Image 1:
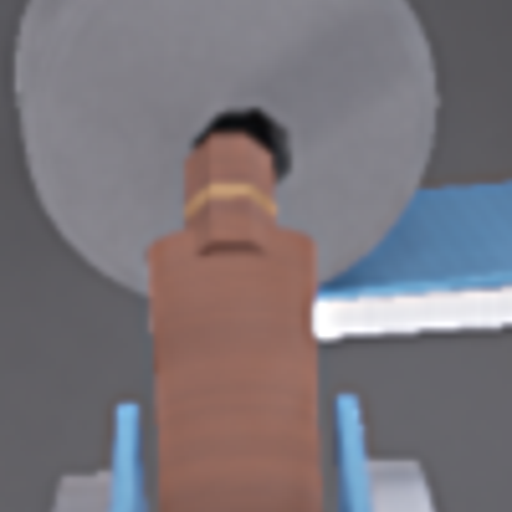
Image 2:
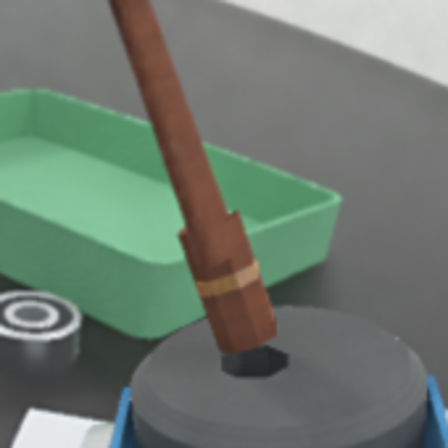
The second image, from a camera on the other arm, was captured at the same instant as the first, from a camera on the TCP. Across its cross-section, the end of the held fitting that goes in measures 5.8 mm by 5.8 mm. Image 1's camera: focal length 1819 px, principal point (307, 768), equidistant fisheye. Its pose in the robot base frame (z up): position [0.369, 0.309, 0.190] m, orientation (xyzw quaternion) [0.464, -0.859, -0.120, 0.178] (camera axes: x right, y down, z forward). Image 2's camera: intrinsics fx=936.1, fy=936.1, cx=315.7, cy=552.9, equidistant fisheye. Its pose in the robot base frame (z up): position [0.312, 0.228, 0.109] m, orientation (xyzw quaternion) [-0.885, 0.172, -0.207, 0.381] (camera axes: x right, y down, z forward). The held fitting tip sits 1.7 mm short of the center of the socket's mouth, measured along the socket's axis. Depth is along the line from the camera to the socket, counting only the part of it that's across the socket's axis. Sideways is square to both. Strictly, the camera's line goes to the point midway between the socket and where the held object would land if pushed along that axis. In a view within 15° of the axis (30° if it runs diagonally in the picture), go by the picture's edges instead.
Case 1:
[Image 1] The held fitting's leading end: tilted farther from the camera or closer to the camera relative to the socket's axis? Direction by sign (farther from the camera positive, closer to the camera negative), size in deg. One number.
-12
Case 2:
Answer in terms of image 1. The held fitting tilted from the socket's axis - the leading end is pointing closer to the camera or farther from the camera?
Closer
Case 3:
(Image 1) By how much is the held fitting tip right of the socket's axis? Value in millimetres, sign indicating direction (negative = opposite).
-1.2
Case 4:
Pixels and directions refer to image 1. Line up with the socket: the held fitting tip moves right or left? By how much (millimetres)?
1.2 mm right
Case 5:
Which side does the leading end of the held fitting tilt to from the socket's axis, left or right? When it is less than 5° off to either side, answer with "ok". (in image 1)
Right
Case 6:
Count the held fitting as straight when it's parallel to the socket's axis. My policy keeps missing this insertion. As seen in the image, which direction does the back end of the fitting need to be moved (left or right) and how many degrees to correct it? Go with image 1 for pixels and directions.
Right, 13 degrees
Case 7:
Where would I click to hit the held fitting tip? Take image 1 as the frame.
(228, 169)
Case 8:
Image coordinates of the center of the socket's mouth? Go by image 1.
(242, 155)
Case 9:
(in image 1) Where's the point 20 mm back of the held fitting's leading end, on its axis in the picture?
(235, 358)
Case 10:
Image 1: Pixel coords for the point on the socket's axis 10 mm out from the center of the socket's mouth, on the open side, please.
(266, 201)
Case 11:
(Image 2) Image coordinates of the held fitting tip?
(249, 340)
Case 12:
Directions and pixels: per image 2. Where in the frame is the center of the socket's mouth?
(253, 361)
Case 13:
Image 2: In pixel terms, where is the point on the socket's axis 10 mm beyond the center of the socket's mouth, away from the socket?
(248, 263)
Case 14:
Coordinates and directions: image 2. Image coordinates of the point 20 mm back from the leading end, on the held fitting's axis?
(179, 142)
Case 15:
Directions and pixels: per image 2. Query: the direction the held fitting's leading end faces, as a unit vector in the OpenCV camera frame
[0.29, 0.82, 0.50]
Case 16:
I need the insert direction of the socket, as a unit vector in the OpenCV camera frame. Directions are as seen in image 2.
[0.01, 0.78, 0.63]
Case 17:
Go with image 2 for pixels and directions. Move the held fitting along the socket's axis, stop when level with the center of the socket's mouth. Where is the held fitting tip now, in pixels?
(250, 356)
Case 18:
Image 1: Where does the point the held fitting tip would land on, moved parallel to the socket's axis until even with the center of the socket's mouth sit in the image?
(225, 162)
